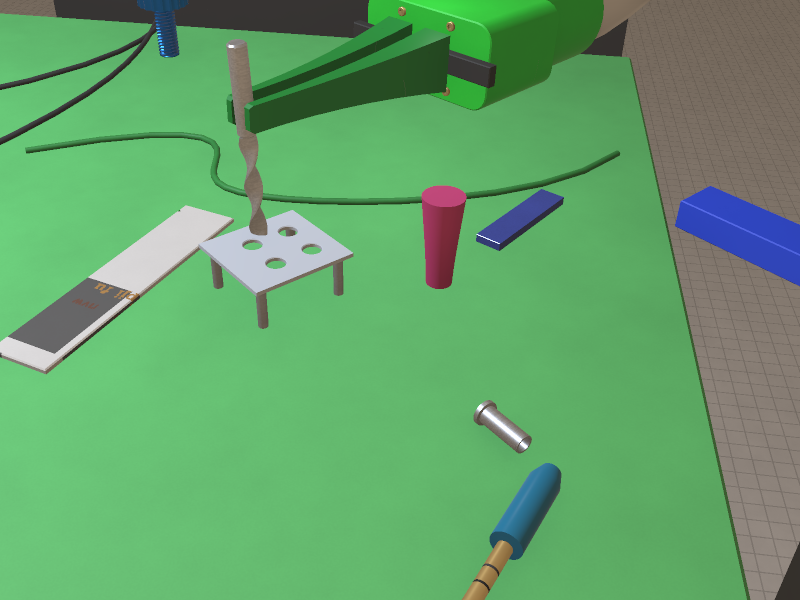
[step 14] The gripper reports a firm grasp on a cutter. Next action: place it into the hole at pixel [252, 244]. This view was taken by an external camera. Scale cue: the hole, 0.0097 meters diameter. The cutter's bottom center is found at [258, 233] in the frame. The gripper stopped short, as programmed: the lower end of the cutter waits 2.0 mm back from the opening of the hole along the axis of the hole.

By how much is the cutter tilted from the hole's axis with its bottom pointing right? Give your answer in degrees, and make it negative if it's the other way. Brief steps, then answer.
Bottom at [258, 233]
50 mm back along its center line: [248, 142]
If it were straight, that would be at [251, 141]
The difference has a component of 3.7 px left
At about 2.18 px/mm, that's 3.7 / 2.18 = 1.7 mm
Its rear end leans asin(1.7 / 50) = 2° that way, so its bottom points right
Final answer: 2

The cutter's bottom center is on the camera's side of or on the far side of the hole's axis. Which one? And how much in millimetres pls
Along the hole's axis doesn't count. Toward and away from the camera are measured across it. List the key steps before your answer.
Bottom at [258, 233], hole at [252, 244]
Gap along the axis ≈ 2.0 mm
Pushed straight in, it lands at [259, 236]
Its miss has a component of 7.3 px away from the camera
Scale that way ≈ 1.06 px/mm
Offset = 7.3 / 1.06 = 6.9 mm
Final answer: 6.9 mm to the far side

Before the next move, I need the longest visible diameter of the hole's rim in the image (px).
20

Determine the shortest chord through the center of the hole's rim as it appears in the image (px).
10

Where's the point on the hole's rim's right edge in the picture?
[262, 243]

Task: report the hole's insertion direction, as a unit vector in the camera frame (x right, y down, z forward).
[-0.02, 0.81, 0.58]

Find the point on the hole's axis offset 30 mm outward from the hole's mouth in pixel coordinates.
[248, 190]

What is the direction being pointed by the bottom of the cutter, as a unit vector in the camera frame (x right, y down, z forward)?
[0.00, 0.80, 0.61]

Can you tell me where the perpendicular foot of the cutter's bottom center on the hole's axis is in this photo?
[252, 240]
